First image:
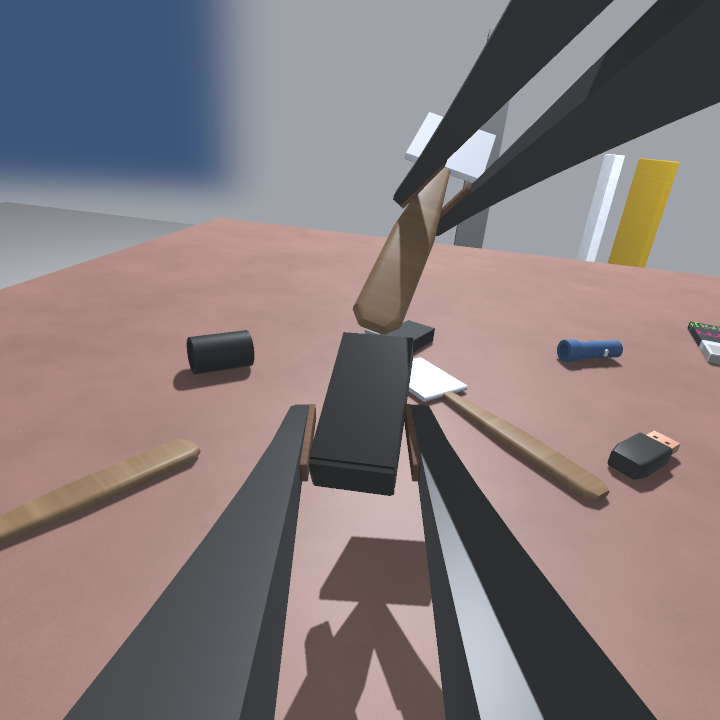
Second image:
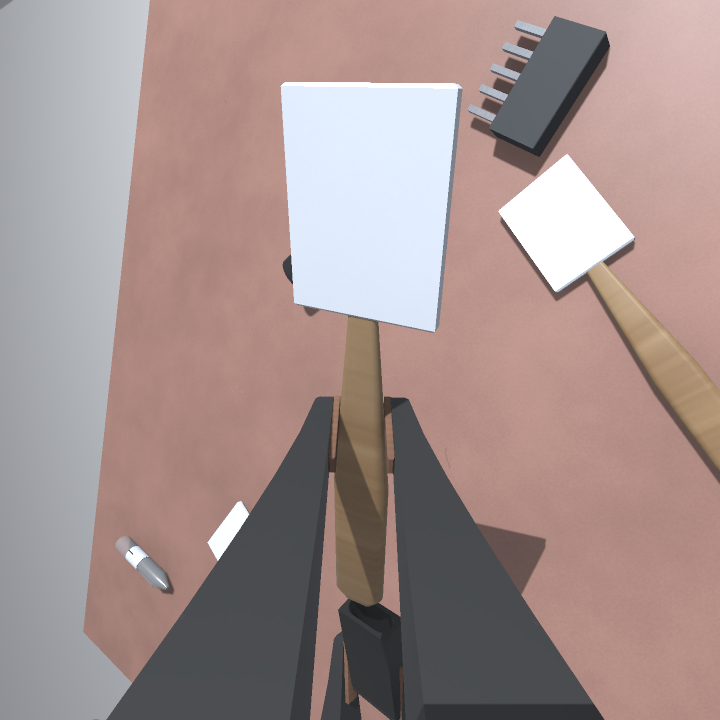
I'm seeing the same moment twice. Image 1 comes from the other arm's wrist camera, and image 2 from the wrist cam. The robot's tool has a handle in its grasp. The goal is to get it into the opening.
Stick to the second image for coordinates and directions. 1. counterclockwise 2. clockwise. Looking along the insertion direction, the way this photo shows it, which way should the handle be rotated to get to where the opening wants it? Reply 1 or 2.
2
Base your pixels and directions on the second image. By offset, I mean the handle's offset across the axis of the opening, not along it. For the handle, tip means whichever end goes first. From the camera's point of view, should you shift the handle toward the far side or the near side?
The near side
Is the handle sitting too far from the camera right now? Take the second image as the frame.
Yes
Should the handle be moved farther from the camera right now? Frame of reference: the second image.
No
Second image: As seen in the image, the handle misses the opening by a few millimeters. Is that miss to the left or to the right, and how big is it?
To the left, 2.4 mm
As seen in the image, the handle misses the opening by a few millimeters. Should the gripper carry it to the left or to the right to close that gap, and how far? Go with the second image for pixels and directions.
To the right, 2.4 mm
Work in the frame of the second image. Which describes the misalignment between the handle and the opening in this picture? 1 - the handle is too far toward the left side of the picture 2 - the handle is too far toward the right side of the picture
1
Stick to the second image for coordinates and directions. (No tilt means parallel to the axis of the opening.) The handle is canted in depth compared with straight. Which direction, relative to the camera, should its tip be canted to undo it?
Toward the camera
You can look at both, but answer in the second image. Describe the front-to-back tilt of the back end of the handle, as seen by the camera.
Leaning toward the camera
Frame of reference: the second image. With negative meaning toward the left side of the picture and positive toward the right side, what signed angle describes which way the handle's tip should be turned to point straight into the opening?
+6°
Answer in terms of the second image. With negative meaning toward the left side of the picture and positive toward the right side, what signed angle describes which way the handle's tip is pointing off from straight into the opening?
-6°
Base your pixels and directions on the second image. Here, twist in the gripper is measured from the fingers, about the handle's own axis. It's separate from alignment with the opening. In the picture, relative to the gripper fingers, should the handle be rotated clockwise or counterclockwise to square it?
It should be rotated counterclockwise.
